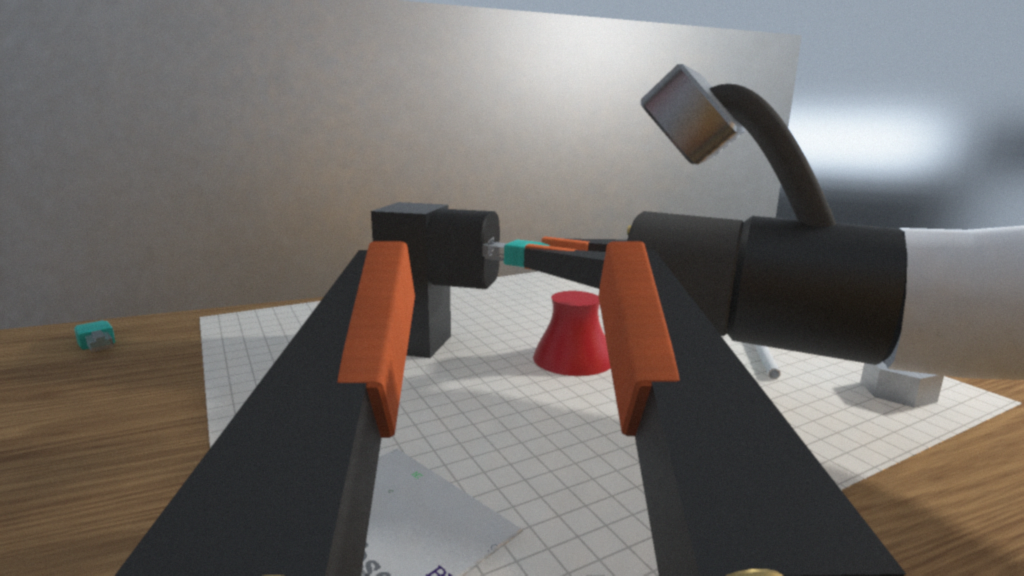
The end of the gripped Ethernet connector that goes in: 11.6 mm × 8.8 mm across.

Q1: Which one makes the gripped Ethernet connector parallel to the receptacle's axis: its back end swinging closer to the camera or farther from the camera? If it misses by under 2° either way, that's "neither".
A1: Farther
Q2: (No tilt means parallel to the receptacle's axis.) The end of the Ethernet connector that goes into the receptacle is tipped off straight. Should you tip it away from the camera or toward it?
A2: toward
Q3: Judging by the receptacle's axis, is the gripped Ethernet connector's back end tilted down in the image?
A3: Yes
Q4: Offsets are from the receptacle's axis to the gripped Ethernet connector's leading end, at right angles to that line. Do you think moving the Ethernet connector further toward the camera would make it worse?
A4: Yes
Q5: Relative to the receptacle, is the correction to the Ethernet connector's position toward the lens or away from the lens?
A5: Away from the lens
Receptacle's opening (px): [490, 245]
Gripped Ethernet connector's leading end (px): [486, 248]
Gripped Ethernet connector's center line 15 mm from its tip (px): [510, 251]
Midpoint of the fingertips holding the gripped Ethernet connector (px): [534, 251]
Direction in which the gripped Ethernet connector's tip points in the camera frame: [-0.91, -0.14, 0.38]
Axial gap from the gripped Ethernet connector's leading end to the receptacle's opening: 1.2 mm
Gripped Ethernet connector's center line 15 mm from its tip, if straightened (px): [511, 250]
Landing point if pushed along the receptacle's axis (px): [484, 248]
